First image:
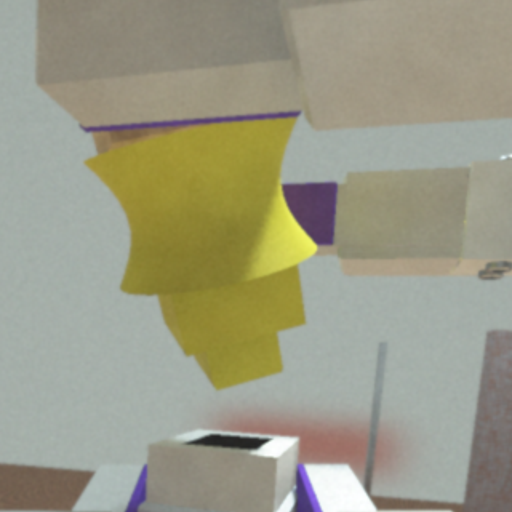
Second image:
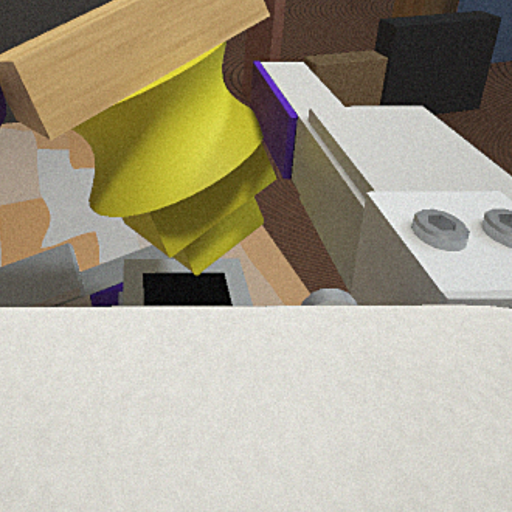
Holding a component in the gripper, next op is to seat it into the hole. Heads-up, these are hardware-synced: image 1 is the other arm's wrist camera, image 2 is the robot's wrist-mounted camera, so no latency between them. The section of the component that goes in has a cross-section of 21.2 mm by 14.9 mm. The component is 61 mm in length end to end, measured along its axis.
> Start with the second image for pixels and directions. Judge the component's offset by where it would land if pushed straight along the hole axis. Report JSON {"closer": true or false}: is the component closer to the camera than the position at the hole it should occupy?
{"closer": false}

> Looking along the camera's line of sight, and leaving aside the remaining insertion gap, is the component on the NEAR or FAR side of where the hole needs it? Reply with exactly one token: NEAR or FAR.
FAR

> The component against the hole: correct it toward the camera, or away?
toward the camera

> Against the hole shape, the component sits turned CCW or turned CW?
CCW

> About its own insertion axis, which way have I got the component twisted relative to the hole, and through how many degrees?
Counterclockwise, through 28 degrees.

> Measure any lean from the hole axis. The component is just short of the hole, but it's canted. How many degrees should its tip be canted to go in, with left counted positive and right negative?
+25°

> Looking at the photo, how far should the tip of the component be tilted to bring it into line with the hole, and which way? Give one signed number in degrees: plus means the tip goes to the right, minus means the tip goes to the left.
-25°

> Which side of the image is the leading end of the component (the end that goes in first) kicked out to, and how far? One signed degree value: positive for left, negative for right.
-25°

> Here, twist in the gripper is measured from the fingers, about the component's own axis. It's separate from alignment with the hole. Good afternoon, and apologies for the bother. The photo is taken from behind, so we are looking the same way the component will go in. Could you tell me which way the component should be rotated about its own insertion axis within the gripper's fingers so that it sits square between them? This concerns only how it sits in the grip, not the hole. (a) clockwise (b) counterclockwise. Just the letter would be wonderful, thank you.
a

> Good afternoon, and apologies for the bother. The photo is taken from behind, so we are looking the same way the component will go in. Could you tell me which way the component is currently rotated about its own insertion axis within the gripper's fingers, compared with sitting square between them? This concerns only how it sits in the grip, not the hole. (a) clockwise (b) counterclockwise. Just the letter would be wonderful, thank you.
b

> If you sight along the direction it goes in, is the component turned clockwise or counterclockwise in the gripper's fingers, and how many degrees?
Counterclockwise, 26 degrees

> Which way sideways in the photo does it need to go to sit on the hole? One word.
left

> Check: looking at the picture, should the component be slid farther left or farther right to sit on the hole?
Farther left

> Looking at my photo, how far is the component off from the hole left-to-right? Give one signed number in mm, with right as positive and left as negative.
+6.0 mm

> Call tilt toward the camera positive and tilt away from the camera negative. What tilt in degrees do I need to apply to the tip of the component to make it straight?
-5°
